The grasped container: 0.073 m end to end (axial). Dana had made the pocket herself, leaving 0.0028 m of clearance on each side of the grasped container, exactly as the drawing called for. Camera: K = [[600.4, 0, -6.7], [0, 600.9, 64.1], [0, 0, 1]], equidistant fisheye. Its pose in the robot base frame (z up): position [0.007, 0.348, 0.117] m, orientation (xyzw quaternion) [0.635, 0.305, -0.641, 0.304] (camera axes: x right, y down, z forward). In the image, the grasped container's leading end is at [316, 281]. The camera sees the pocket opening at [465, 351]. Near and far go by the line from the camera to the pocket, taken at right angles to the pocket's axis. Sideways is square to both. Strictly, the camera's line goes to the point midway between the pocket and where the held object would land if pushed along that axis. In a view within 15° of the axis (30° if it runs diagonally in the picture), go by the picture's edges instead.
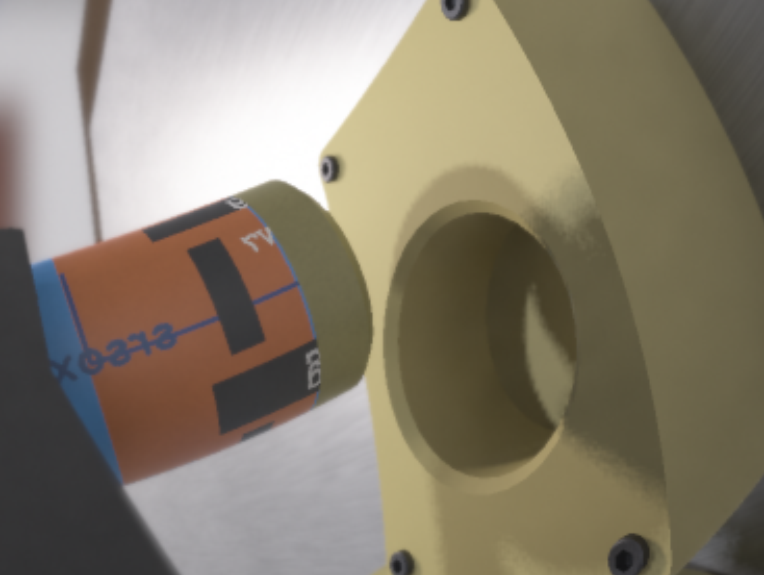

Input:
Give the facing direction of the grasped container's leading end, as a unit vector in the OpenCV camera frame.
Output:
[0.96, -0.29, 0.02]

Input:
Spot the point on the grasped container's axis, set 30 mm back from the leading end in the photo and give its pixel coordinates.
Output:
[119, 361]

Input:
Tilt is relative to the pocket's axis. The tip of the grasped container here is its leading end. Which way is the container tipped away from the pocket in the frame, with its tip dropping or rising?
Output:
rising

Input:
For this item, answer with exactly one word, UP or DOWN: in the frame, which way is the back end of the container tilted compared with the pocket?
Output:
DOWN

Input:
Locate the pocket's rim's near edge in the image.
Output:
[566, 332]

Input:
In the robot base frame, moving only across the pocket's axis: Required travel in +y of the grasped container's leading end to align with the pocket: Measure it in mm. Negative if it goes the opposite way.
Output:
6.3

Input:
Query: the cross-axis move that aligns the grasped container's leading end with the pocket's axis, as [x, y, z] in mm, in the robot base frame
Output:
[15.8, 6.3, 0.0]

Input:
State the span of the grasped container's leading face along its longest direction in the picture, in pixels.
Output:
196 px

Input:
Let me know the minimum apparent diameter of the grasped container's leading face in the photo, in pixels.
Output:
80 px

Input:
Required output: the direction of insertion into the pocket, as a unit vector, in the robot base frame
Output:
[0.00, 0.00, -1.00]

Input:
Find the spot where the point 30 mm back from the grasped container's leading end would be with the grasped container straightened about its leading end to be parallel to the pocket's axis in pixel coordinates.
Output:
[112, 299]

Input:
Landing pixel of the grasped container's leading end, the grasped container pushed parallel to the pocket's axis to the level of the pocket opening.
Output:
[416, 265]

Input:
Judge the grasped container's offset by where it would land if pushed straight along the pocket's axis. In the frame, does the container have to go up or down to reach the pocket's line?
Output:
It has to go down in the frame.

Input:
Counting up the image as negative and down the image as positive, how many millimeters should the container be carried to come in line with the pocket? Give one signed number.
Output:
+14.3 mm

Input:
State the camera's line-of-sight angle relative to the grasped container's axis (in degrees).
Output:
67 degrees

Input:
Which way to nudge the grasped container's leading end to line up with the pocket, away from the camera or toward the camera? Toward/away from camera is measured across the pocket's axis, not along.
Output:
Toward

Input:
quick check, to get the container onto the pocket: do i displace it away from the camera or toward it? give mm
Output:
toward the camera, 9.2 mm
